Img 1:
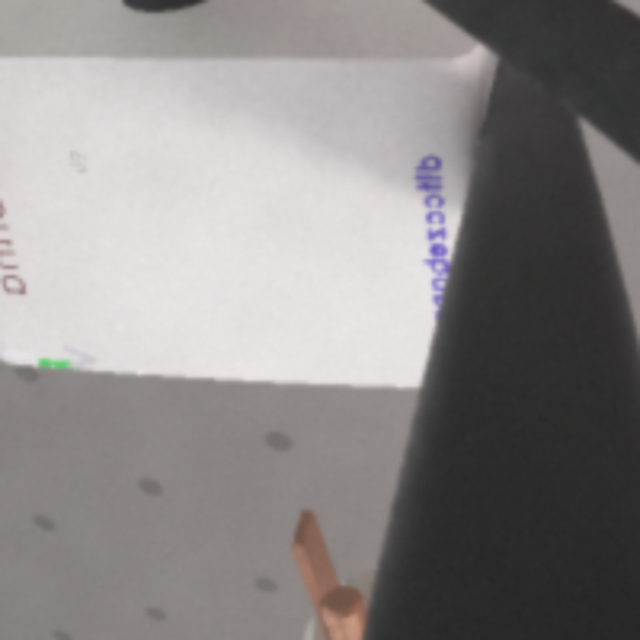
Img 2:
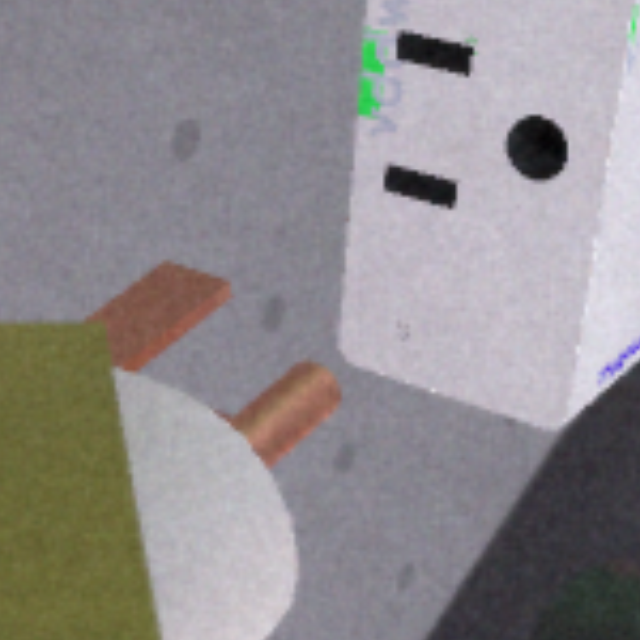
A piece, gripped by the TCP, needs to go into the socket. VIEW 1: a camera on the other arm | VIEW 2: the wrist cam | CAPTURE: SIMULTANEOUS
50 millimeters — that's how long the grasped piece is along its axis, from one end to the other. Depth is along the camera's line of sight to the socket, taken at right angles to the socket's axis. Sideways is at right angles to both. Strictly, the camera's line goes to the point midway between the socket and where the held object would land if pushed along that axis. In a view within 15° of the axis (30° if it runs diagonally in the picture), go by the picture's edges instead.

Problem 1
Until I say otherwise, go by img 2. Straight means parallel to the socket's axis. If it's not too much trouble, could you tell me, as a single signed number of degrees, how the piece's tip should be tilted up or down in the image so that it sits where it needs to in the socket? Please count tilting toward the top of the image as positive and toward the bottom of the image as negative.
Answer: -4°
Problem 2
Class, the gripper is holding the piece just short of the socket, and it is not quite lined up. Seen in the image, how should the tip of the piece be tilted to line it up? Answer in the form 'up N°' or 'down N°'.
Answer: down 4°
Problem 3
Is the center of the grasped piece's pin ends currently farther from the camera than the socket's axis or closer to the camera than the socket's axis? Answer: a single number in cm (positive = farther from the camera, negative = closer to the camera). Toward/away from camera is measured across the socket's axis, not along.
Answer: 0.52
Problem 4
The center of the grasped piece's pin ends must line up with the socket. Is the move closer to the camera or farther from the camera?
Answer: closer
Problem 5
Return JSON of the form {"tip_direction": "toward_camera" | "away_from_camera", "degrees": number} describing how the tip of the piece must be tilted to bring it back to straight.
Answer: {"tip_direction": "away_from_camera", "degrees": 4}
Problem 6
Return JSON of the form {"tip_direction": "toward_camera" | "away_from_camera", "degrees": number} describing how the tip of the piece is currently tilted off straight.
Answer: {"tip_direction": "toward_camera", "degrees": 4}
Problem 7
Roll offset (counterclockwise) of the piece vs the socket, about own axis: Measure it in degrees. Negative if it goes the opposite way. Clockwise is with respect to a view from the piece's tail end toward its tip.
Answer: 0
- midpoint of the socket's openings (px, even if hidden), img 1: (220, 292)
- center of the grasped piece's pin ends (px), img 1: (348, 559)
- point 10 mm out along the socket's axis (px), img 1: (236, 373)
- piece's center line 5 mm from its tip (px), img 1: (358, 587)
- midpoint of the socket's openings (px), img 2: (477, 133)
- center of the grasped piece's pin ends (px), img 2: (255, 363)
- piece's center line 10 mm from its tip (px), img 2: (183, 422)
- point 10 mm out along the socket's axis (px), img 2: (422, 167)
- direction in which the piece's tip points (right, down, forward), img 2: [0.61, -0.51, 0.60]
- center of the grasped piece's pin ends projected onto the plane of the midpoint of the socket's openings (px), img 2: (471, 219)
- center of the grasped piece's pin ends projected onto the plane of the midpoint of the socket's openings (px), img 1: (302, 298)
